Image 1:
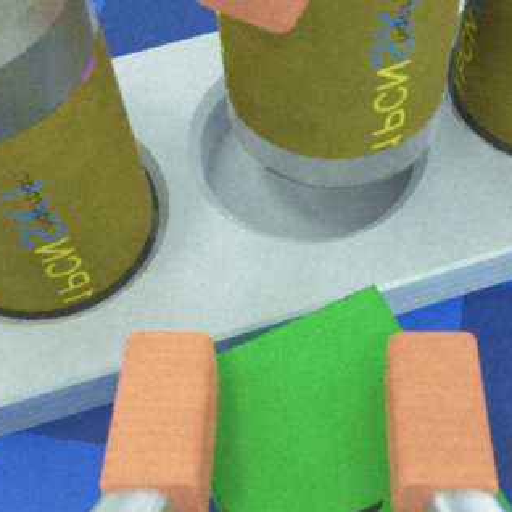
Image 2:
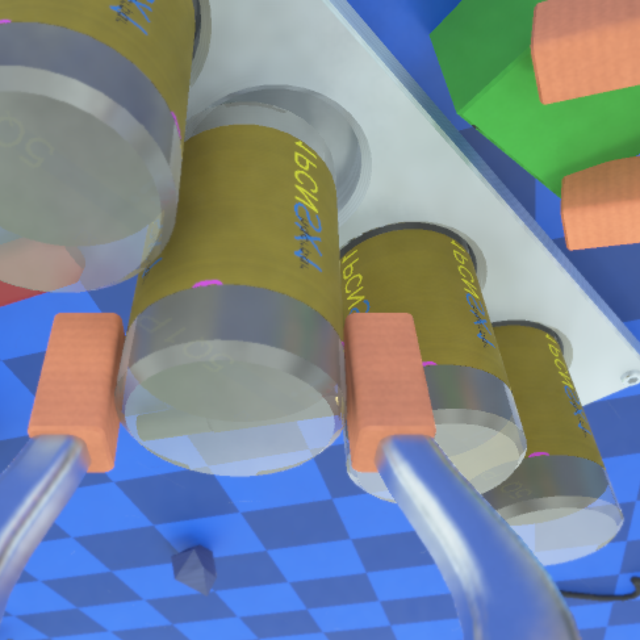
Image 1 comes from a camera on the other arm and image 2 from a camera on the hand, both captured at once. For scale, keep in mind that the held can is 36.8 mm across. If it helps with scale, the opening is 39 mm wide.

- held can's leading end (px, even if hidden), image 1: (334, 112)
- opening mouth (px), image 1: (308, 139)
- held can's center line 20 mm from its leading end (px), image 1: (336, 21)
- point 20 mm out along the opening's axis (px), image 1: (306, 58)
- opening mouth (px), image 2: (272, 176)
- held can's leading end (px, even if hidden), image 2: (248, 174)
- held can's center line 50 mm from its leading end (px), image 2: (234, 358)
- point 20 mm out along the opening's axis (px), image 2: (275, 236)
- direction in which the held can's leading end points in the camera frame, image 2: [0.05, -0.78, 0.62]
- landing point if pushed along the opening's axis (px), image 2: (248, 166)
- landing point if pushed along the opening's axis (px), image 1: (334, 122)
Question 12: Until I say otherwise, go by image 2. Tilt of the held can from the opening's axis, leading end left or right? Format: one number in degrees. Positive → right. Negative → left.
3
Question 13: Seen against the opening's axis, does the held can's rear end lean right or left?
left
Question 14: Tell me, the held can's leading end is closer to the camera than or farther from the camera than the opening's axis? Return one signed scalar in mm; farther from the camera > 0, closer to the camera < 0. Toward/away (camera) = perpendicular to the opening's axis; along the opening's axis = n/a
-2.7
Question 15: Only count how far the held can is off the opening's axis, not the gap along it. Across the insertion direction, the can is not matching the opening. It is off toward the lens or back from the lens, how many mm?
Toward the lens, 2.7 mm.
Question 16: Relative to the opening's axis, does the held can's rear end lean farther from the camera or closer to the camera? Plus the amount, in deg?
farther, 1 degree
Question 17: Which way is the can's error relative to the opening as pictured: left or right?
Left
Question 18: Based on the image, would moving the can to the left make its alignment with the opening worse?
Yes
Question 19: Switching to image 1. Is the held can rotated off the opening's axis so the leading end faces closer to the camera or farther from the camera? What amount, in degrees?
closer, 3 degrees
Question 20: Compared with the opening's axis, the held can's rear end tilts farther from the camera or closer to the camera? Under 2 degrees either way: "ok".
farther
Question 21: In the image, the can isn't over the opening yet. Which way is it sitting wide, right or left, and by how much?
Right, 4.6 mm
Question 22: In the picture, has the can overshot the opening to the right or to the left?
It has overshot to the right.
